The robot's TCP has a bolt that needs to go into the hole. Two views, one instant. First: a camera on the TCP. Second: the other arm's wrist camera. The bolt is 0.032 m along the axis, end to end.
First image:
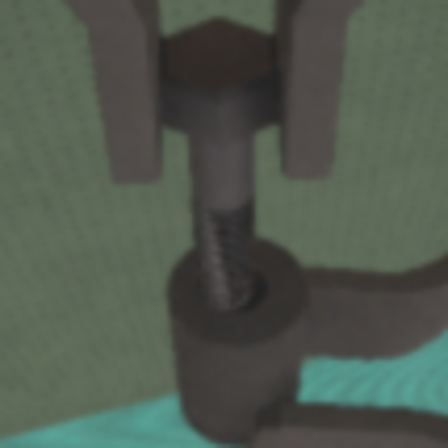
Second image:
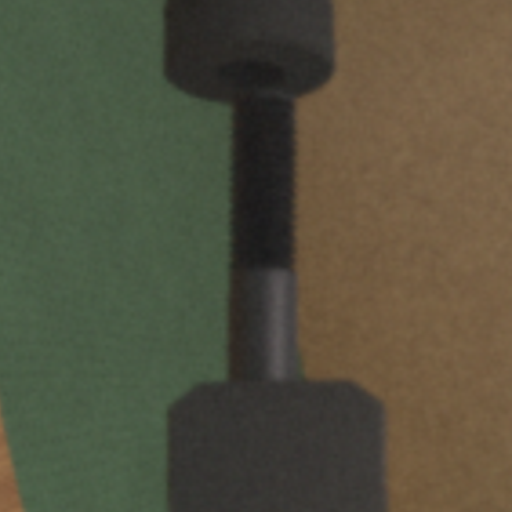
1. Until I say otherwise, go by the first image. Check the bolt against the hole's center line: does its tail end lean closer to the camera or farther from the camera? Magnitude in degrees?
1 degree farther

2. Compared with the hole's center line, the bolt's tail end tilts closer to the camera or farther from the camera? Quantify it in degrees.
1 degree farther

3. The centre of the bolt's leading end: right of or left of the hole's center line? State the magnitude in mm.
1.3 mm left

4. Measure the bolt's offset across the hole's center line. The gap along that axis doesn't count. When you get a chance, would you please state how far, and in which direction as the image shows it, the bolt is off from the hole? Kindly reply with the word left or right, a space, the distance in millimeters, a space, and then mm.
left 1.3 mm

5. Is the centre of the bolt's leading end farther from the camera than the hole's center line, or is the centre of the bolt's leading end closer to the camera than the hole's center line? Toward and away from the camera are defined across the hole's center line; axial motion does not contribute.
closer

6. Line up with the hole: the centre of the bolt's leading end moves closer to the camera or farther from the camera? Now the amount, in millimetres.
1.3 mm farther

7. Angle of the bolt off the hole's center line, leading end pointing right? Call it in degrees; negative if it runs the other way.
0

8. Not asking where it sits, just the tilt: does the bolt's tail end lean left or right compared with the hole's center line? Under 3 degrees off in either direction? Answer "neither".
neither
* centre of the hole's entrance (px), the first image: x=237, y=288
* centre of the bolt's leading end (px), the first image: x=225, y=287
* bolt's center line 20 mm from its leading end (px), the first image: x=221, y=154
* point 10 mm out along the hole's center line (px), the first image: x=237, y=230
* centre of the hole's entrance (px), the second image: x=249, y=75
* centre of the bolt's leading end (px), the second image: x=263, y=101
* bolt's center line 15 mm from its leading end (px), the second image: x=262, y=268
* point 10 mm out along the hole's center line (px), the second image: x=250, y=183
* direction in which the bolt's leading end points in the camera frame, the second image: [0.01, -0.98, 0.20]
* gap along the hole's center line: 2.0 mm
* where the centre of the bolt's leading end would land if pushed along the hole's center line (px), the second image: x=263, y=80
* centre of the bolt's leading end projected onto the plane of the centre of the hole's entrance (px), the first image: x=225, y=298
